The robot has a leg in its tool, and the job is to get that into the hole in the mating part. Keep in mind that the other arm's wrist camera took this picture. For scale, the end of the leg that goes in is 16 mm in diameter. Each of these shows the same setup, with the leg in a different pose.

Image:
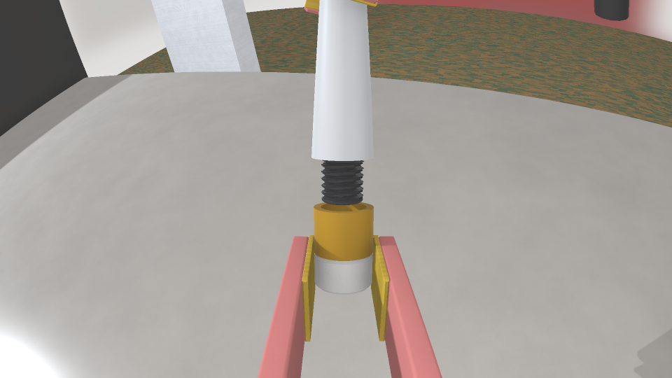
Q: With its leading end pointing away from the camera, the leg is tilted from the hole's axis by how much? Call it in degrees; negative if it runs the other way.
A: +3

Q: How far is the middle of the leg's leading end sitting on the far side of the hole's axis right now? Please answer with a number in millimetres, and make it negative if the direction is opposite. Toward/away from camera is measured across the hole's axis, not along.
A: +2
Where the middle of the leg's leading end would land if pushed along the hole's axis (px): (342, 205)
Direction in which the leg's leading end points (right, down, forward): [0.00, 0.98, 0.20]

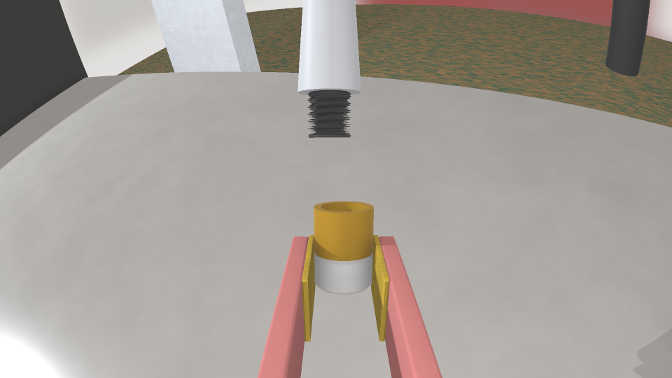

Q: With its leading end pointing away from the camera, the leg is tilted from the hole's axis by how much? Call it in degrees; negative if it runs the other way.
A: -1

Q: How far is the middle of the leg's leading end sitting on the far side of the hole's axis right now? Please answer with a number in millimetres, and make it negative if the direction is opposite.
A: -1
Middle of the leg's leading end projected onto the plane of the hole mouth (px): (329, 207)
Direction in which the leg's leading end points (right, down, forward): [0.00, 0.99, 0.14]

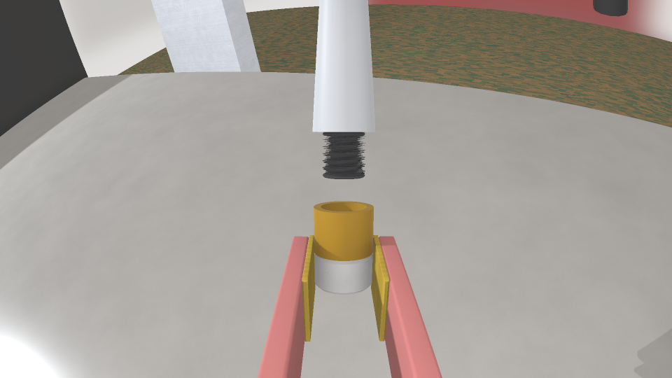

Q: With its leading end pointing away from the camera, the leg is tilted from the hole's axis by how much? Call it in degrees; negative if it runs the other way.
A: 0

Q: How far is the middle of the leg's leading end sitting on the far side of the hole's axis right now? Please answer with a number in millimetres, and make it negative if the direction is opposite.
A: 0
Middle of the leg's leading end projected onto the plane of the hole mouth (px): (343, 206)
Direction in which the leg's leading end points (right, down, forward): [0.00, 0.99, 0.15]

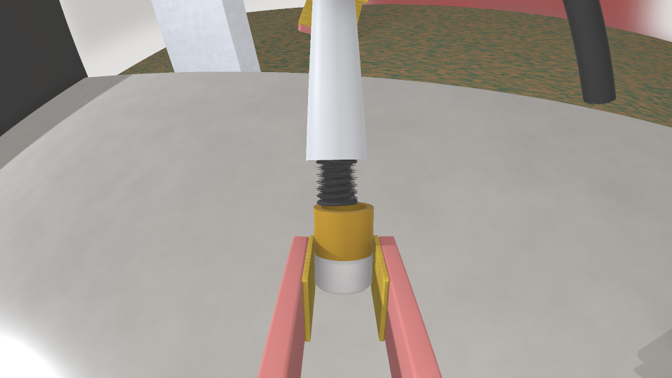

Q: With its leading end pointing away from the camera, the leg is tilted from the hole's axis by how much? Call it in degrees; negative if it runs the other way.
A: -5

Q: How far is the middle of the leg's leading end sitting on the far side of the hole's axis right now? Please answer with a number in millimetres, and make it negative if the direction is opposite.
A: +2
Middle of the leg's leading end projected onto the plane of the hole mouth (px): (337, 205)
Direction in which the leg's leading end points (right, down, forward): [0.02, 1.00, 0.07]

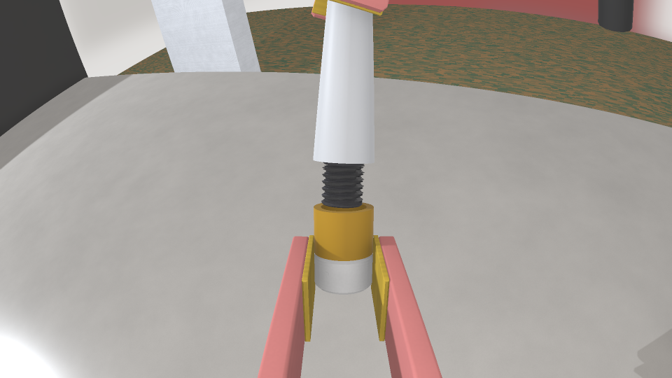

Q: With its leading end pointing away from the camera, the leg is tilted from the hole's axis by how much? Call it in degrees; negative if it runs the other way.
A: 0

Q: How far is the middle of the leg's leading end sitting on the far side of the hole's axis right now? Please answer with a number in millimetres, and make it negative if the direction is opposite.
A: +3
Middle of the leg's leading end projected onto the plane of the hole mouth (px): (341, 205)
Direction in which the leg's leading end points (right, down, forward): [-0.04, 0.99, 0.16]

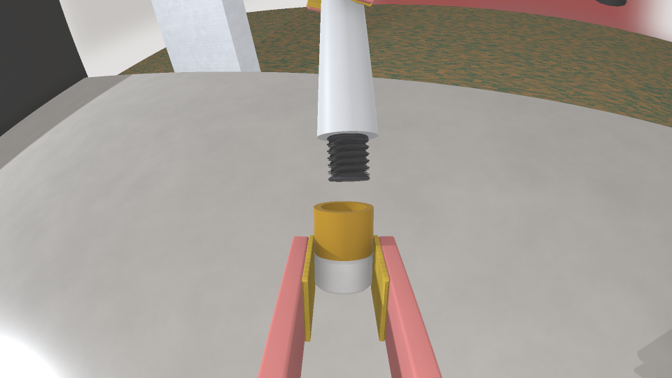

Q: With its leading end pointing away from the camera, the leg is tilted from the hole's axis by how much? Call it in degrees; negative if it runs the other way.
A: -11

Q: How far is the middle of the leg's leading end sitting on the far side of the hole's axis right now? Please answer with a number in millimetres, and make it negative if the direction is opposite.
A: +1
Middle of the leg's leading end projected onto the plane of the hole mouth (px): (349, 206)
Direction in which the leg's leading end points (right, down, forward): [0.03, 1.00, -0.03]

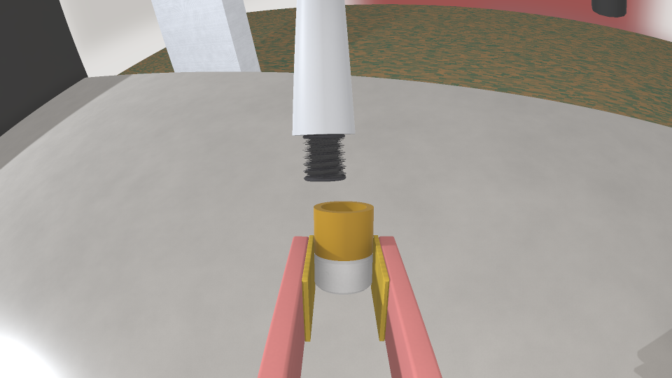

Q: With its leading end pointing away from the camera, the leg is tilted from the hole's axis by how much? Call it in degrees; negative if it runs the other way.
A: -1

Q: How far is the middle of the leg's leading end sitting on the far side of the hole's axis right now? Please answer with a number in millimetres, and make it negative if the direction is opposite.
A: -1
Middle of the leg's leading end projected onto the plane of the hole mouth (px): (325, 207)
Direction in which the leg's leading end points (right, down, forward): [0.03, 0.99, 0.13]

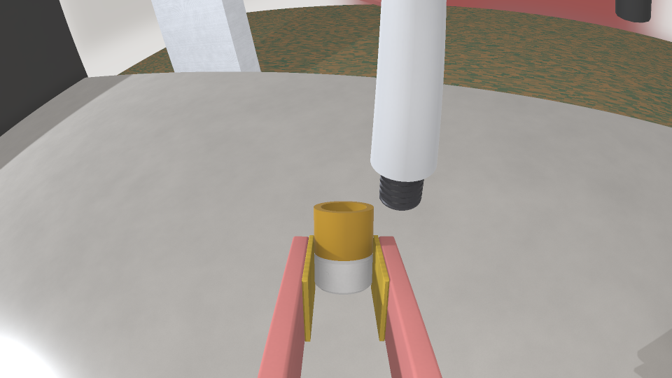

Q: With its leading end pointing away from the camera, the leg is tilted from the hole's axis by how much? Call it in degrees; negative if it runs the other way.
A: +31

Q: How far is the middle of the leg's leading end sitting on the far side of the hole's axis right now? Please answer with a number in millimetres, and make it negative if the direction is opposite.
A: 0
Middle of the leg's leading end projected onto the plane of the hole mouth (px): (399, 207)
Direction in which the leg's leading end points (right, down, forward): [0.04, 0.77, 0.64]
